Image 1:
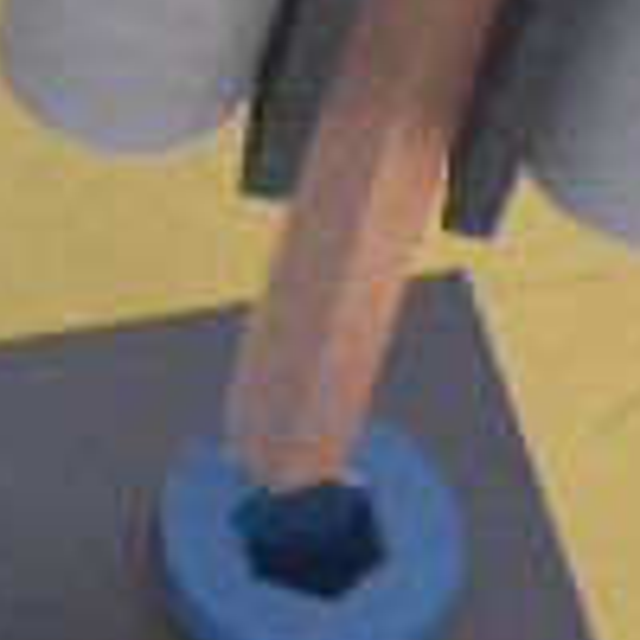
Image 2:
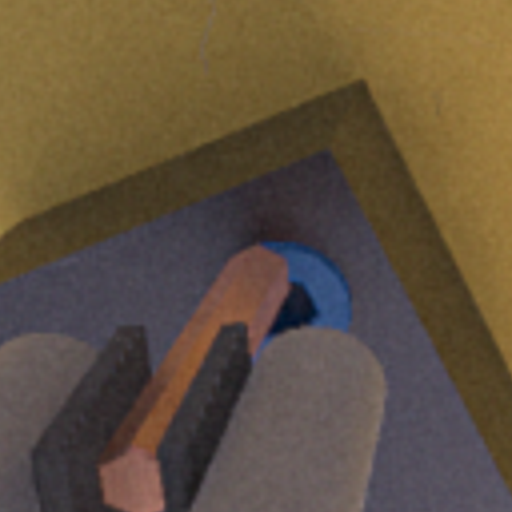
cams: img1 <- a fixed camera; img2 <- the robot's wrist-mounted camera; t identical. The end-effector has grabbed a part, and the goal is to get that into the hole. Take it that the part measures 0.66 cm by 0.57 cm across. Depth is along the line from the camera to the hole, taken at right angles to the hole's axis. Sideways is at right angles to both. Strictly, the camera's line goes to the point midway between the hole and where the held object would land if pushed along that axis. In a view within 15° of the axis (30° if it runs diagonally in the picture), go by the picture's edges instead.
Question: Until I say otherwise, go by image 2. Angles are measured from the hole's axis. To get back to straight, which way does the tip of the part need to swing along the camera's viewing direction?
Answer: Away from the camera

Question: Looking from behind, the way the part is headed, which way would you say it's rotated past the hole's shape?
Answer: Clockwise.

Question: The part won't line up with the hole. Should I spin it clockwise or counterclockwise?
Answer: Spin it 22° counterclockwise.

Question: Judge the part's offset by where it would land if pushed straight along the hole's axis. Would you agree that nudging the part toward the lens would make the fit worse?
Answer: Yes

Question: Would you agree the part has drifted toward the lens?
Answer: Yes

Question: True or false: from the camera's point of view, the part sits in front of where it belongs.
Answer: True

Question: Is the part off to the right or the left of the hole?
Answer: It's off to the left.

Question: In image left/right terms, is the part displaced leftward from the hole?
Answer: Yes
